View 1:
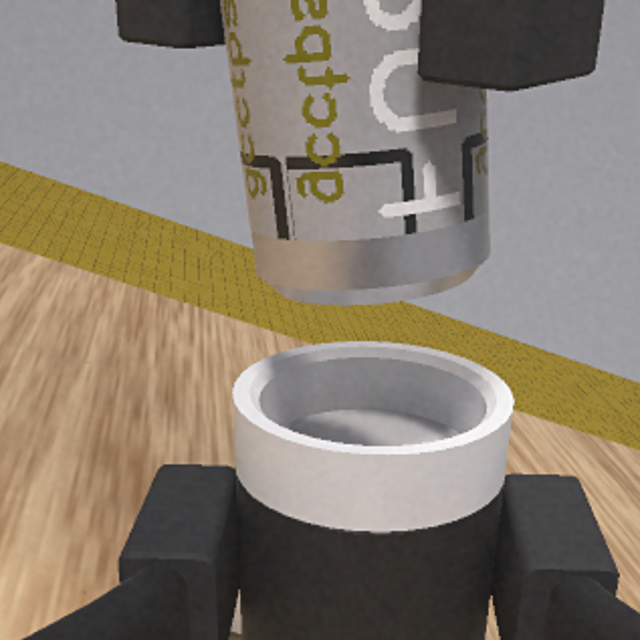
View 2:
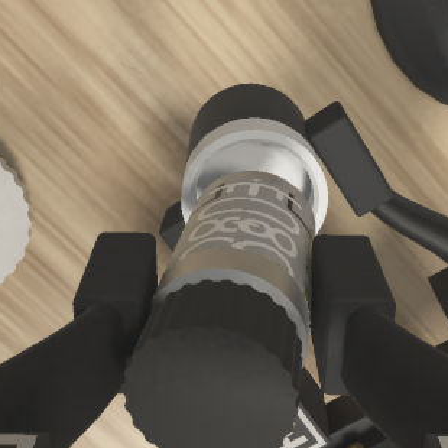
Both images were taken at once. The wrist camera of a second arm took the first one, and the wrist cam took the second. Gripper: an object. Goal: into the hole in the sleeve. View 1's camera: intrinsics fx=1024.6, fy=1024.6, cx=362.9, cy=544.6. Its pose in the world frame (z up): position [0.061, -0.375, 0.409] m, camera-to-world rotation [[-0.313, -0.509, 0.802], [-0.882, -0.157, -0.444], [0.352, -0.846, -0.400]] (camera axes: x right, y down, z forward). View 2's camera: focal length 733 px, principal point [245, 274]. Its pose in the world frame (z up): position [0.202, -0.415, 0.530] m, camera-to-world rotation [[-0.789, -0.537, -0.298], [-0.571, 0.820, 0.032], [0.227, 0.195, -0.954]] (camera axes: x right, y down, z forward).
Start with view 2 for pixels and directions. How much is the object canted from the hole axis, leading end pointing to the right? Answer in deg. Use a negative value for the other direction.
8

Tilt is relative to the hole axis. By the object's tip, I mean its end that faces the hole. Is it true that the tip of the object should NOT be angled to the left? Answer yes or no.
no

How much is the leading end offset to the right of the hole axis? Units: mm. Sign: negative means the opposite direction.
-0.5

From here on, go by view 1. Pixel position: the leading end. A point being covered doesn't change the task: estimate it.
[374, 278]

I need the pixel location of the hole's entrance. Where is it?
[373, 391]

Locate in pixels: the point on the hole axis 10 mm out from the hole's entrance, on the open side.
[377, 304]

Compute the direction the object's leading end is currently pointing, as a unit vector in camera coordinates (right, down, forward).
[0.08, 0.88, 0.47]

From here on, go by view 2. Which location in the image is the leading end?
[254, 225]

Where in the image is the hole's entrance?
[254, 201]

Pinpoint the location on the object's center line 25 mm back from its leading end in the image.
[238, 286]

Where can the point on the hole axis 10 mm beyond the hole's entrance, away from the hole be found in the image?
[256, 220]

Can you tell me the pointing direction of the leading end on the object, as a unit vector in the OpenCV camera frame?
[0.11, -0.47, 0.88]

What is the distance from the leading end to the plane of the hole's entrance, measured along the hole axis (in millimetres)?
12.7

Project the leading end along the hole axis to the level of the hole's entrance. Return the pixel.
[252, 201]

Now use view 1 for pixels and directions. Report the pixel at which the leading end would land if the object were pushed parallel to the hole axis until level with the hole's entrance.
[369, 390]

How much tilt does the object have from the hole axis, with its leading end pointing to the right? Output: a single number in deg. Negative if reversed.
7

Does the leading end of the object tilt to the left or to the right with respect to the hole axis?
right
